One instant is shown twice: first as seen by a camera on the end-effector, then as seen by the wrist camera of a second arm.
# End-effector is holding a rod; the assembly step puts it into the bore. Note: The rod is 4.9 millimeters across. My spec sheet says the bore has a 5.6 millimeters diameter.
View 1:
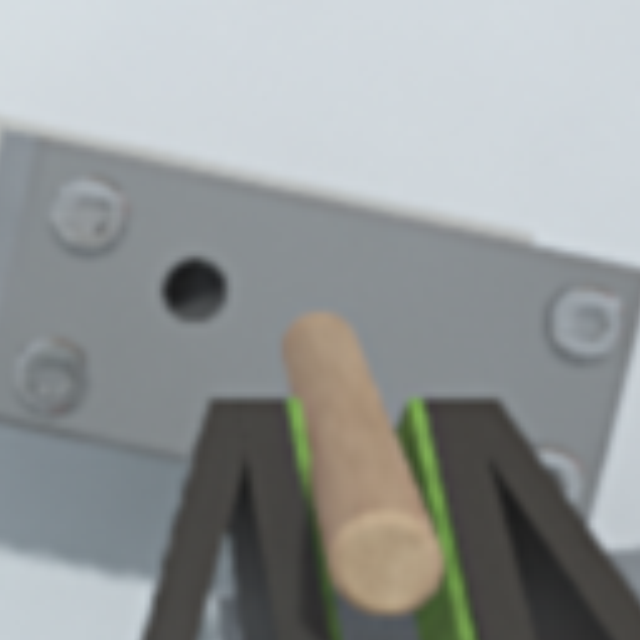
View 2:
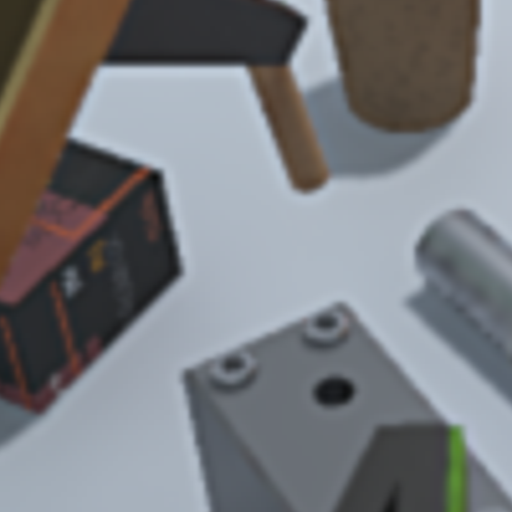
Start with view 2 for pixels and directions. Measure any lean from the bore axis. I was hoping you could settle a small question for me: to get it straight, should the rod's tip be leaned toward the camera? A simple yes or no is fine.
No
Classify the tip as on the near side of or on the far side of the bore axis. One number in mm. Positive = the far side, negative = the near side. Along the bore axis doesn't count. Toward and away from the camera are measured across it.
-1
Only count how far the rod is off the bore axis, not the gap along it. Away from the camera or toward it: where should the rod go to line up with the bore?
Away from it
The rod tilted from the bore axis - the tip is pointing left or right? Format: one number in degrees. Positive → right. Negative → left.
11
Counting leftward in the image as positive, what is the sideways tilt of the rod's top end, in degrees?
11°
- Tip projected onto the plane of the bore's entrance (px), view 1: [205, 290]
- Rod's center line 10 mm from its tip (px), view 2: [286, 115]
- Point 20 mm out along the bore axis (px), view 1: [248, 317]
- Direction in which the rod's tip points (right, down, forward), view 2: [0.20, 0.76, 0.62]
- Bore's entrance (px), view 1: [194, 290]
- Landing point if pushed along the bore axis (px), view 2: [338, 395]
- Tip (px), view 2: [311, 183]
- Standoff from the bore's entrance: 37 mm
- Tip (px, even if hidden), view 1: [319, 347]
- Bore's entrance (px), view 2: [334, 391]
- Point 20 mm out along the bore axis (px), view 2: [320, 282]
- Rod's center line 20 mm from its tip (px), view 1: [343, 426]
